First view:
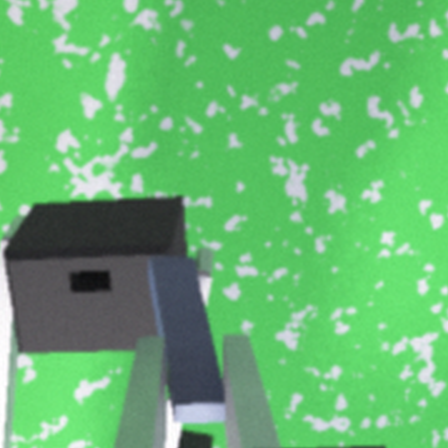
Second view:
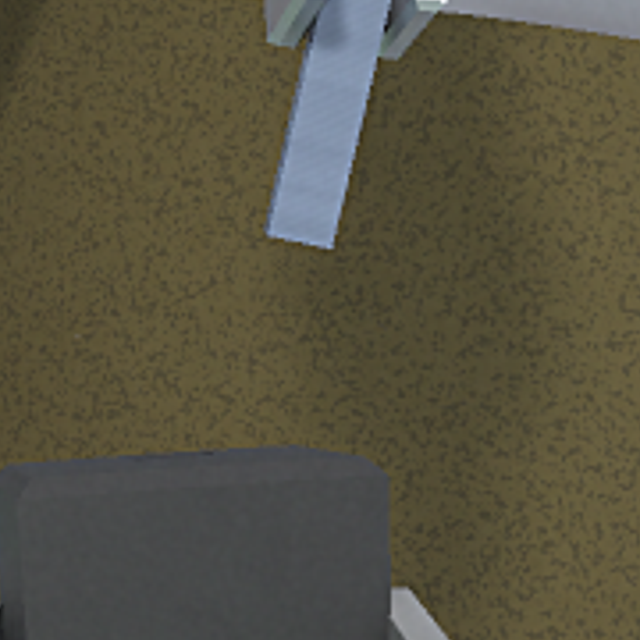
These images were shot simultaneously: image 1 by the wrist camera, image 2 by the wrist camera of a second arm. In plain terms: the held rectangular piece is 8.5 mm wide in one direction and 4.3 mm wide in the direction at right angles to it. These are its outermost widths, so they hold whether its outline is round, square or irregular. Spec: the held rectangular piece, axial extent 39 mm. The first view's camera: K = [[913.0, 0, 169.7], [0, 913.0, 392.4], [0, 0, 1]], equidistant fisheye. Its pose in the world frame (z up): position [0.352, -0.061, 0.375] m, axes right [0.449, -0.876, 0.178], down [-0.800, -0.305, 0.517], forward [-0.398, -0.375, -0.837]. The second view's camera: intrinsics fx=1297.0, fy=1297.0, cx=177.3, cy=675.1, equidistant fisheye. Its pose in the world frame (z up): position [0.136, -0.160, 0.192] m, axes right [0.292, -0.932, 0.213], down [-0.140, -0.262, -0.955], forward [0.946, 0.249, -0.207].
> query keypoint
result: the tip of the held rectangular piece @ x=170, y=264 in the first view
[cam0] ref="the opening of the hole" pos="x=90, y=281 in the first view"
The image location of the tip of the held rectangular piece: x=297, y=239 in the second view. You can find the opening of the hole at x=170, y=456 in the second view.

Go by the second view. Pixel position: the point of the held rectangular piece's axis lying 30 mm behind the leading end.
x=348, y=19
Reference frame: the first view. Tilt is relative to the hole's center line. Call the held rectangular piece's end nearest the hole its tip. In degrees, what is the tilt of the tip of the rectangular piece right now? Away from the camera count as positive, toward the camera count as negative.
-12°
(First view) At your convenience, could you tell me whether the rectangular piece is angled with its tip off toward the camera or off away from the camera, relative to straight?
Toward
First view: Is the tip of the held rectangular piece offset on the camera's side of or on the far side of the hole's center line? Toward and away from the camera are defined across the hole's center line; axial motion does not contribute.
camera's side
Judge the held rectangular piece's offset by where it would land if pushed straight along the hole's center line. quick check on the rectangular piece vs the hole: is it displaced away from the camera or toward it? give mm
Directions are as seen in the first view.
toward the camera, 21.3 mm
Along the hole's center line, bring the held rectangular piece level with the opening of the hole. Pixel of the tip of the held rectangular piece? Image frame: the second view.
x=305, y=440
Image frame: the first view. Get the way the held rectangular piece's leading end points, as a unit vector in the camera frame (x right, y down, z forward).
[-0.12, -0.72, 0.68]
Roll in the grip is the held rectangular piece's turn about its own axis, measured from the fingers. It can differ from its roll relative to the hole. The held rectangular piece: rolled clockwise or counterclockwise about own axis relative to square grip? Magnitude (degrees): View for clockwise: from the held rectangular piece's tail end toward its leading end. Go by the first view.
clockwise, 8 degrees
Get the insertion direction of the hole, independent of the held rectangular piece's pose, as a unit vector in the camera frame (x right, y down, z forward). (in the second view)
[0.05, 0.97, 0.24]
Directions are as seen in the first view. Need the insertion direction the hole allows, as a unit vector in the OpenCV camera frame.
[0.08, -0.51, 0.86]
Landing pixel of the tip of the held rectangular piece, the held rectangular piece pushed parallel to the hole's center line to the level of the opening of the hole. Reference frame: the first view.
x=181, y=218
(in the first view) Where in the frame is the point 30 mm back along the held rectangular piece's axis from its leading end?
x=192, y=375
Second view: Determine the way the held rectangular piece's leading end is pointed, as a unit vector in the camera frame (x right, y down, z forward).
[-0.20, 0.87, 0.45]
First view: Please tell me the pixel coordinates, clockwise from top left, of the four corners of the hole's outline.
x=68, y=271, x=109, y=269, x=112, y=291, x=71, y=293
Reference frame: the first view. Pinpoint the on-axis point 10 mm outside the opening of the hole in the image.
x=82, y=299
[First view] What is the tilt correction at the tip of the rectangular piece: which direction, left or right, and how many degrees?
Right, 16°
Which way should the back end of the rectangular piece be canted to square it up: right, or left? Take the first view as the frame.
It should be canted left.
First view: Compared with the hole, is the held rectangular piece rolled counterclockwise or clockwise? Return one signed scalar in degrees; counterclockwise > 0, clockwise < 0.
-9
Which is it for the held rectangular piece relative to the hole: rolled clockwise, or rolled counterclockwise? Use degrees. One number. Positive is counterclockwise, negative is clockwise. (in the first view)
-9
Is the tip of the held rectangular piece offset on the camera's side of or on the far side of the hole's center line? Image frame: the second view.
far side
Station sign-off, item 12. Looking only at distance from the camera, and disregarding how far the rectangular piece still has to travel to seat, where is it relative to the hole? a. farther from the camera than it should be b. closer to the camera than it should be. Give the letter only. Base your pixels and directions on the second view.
a
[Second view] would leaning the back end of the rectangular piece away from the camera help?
yes
